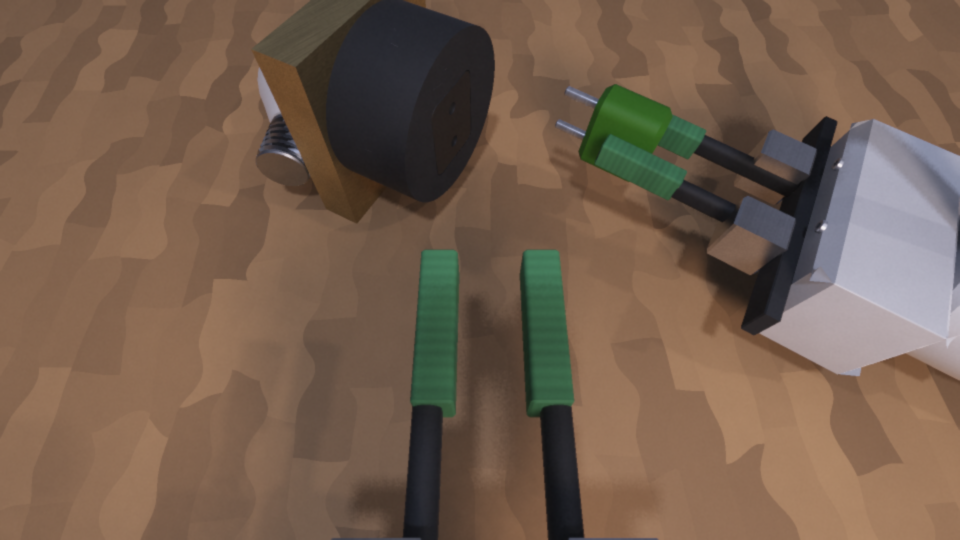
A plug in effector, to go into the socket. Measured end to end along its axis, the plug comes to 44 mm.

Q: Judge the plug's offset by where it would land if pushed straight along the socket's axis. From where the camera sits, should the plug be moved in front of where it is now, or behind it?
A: in front
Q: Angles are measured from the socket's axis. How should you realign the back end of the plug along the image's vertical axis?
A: Tilt it up
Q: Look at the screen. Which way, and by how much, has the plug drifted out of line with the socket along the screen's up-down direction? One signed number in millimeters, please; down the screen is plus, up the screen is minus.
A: -23.2 mm
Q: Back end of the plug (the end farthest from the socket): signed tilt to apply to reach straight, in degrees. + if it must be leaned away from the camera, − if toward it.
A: -3°
